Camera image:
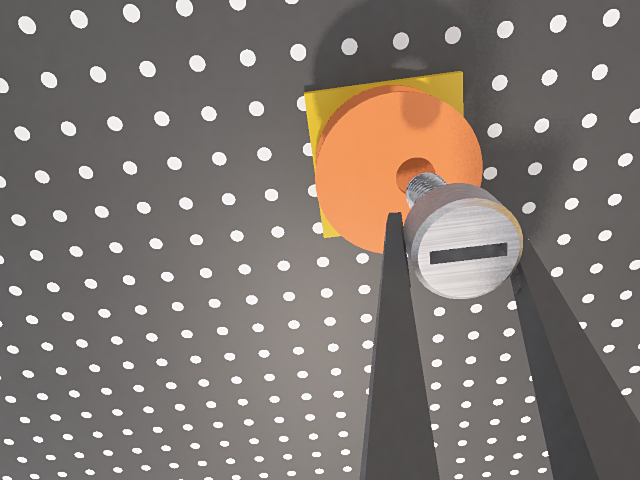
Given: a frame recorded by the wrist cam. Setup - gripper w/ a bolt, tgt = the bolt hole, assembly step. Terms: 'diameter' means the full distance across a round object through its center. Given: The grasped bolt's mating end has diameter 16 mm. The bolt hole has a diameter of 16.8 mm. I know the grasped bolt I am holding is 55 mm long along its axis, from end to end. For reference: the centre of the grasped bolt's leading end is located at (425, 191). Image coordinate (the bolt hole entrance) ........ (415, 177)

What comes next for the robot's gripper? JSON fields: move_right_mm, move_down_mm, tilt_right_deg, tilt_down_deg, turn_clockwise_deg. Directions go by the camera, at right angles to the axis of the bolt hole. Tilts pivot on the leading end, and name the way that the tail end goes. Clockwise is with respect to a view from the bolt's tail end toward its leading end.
{"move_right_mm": 0.3, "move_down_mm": 0.2, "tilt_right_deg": 0, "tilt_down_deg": 0, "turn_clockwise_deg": 0}

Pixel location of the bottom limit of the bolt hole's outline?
(414, 196)

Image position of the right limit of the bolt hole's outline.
(435, 177)

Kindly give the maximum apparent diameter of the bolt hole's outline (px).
41

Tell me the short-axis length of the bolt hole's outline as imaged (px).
37

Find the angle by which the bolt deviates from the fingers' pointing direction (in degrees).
31.6

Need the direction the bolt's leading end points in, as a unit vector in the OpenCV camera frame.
[0.00, -0.40, 0.92]

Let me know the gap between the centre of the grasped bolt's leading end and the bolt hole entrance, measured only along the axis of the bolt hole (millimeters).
21.0

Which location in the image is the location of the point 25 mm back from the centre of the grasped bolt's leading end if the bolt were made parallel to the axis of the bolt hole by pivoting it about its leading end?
(441, 214)

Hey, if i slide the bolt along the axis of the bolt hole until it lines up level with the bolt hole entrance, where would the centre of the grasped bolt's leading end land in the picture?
(415, 176)

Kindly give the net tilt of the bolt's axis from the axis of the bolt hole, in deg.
0.1
